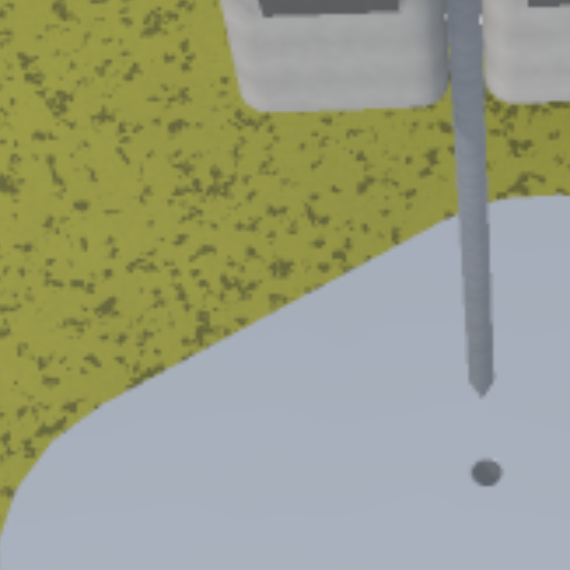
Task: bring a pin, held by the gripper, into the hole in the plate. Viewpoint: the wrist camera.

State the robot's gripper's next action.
It's lined up and straight, so push it straight in.
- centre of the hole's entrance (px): (486, 471)
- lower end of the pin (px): (482, 396)
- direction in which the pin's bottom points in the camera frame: [-0.01, 0.32, 0.95]
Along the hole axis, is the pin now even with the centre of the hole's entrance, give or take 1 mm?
no
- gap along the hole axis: 12.4 mm
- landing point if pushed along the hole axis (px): (485, 469)
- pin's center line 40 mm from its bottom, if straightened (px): (466, 57)
